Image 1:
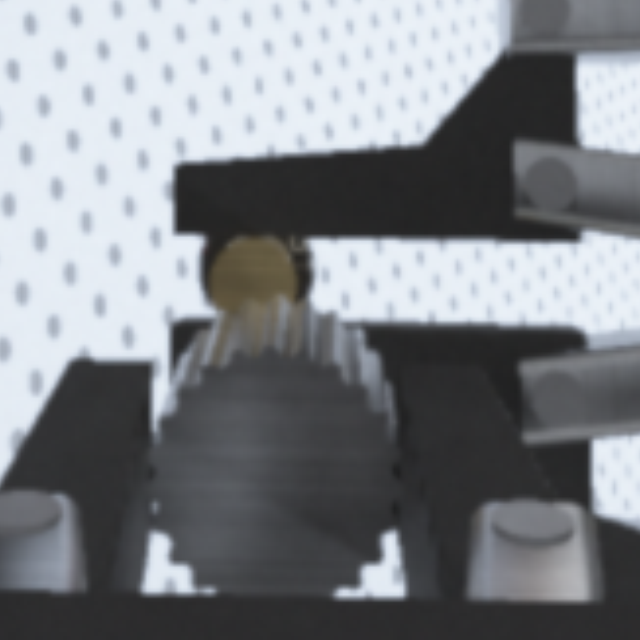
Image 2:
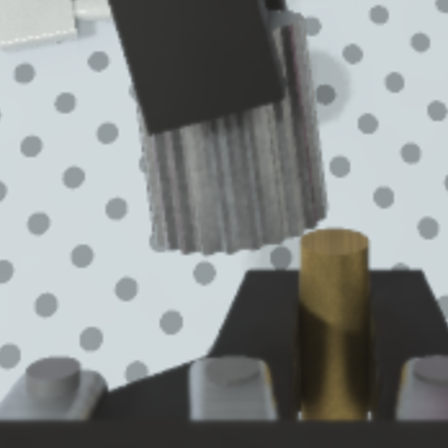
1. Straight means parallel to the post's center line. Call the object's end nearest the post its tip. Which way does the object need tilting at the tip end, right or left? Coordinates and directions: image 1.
Left
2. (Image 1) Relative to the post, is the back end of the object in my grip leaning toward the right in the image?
No
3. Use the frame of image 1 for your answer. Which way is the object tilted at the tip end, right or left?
Right
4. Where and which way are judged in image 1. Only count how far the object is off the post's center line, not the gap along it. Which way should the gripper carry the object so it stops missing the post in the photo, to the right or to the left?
It should carry it to the left.
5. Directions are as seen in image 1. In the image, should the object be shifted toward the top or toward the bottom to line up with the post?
Toward the top
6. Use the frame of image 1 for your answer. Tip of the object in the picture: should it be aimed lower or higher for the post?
lower
